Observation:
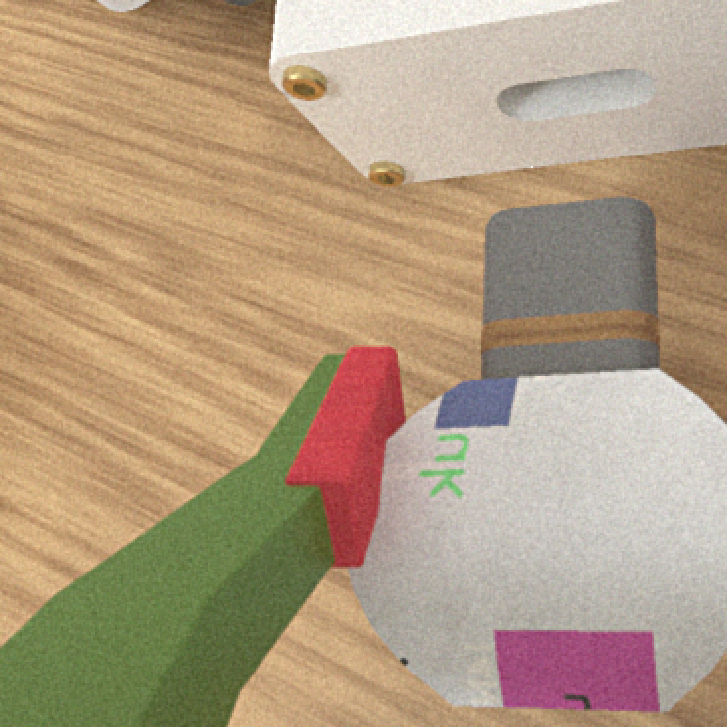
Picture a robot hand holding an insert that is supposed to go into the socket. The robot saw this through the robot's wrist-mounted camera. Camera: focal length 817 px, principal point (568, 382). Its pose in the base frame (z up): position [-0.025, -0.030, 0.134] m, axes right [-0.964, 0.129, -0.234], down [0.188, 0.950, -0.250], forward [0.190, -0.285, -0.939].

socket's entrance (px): (575, 96)
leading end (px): (569, 217)
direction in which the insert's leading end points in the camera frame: [0.00, -0.97, 0.26]
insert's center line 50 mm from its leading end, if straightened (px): (569, 561)
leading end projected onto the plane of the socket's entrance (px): (569, 80)
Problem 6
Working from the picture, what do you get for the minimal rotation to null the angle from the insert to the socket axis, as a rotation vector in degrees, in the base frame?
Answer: [0, 0, 0]
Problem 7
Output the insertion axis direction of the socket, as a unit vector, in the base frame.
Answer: [-0.13, -0.99, 0.00]
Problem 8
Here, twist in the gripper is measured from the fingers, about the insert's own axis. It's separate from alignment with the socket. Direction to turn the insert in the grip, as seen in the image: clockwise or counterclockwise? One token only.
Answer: clockwise
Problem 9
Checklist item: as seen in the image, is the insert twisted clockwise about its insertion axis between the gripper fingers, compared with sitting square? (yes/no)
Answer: No
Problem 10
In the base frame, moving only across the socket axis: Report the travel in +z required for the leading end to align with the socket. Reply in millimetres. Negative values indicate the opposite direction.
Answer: -4.3
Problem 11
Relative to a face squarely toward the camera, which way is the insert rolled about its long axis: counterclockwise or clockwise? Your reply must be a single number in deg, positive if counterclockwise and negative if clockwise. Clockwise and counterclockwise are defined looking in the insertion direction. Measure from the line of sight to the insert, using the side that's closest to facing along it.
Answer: 13
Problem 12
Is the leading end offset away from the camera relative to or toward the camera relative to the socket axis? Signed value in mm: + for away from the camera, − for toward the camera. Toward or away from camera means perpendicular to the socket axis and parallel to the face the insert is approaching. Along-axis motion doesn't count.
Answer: -4.2
